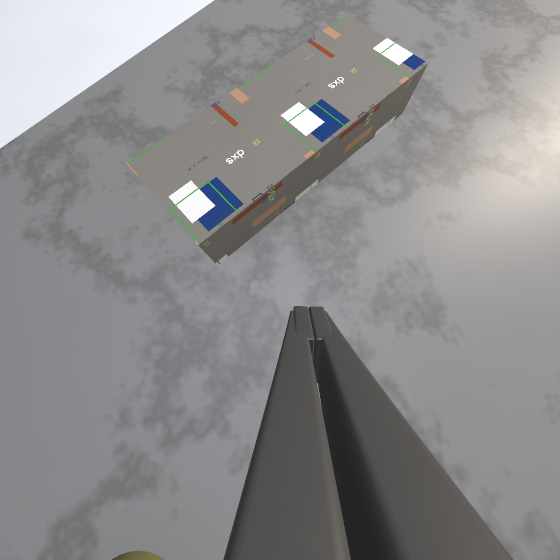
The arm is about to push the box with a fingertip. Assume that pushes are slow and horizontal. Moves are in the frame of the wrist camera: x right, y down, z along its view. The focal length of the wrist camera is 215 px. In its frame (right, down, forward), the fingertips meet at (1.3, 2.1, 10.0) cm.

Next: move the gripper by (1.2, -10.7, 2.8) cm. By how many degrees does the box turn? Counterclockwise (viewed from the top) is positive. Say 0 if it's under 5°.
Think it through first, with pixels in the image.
The push goes from (307, 324) to (322, 135).
In the image, it goes mostly up.
The center of mass is at (285, 134).
The push's line passes right of the center of mass.
Pushing up, right of the center of mass, turns it counterclockwise.
Answer: 14

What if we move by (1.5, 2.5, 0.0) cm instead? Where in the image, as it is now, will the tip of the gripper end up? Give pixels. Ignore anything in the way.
(340, 378)
